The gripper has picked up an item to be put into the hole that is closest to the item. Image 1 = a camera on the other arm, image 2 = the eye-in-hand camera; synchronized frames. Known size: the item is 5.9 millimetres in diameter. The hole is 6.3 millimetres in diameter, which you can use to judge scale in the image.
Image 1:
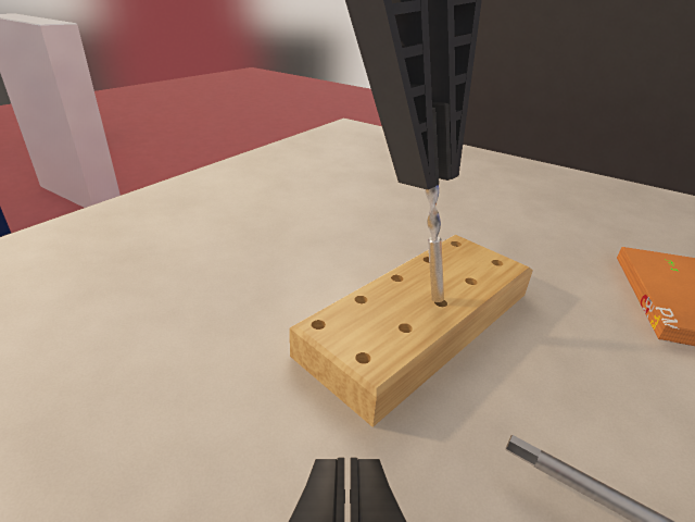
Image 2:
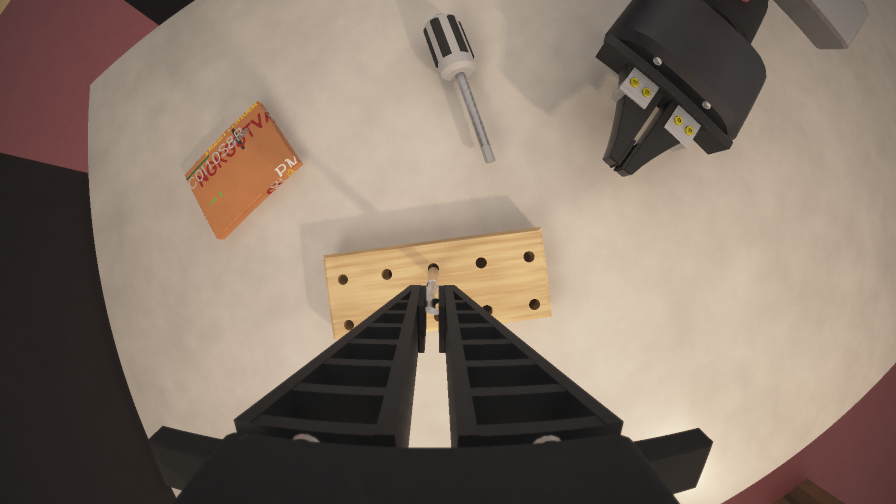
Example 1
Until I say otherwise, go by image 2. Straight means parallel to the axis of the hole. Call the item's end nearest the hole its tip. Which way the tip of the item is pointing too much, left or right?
It points too much to the left.

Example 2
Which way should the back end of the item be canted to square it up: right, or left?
It should be canted left.

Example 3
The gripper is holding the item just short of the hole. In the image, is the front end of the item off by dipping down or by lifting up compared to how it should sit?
up

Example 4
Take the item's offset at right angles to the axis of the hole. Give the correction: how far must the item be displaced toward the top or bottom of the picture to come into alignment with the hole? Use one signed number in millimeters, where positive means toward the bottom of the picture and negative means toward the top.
-2 mm
